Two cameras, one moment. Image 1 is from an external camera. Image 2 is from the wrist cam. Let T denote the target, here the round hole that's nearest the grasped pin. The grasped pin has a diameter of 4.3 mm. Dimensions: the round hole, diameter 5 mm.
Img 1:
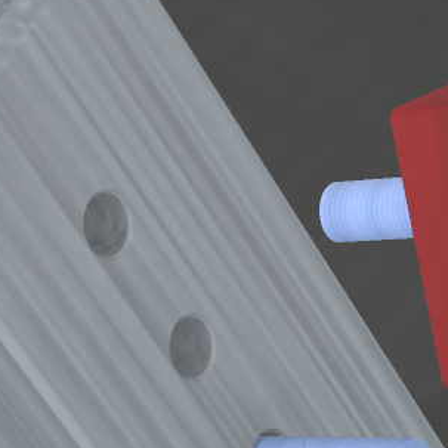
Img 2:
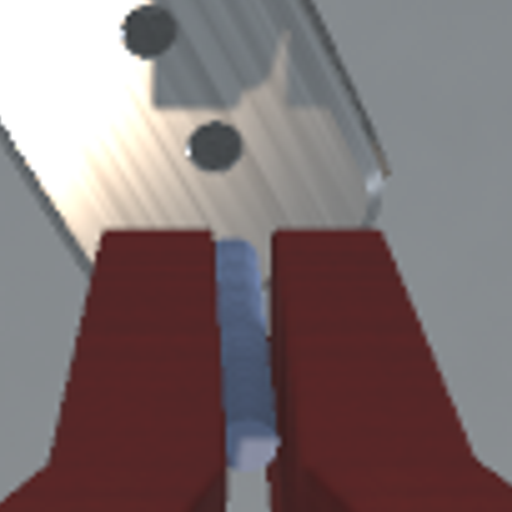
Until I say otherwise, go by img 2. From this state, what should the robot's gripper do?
It's lined up and straight, so guide it straight in.
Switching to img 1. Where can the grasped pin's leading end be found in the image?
(337, 212)
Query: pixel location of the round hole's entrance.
(108, 224)
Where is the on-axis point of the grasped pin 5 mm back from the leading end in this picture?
(394, 208)
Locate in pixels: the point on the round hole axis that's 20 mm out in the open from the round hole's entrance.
(306, 212)
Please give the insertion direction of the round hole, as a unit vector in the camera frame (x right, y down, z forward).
[-0.72, -0.02, 0.69]
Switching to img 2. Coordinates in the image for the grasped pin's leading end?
(232, 260)
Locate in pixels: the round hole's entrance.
(215, 147)
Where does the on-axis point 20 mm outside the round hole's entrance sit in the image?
(230, 245)
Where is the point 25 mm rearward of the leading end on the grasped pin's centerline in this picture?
(246, 433)
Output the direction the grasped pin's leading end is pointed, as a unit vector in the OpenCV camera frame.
[0.00, -0.51, 0.86]
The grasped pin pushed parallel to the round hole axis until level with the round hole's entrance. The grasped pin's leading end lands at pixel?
(215, 146)
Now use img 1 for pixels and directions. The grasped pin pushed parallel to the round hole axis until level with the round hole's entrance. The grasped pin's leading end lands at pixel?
(108, 225)
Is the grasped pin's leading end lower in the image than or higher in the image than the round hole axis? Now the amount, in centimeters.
Lower, 0.01 cm
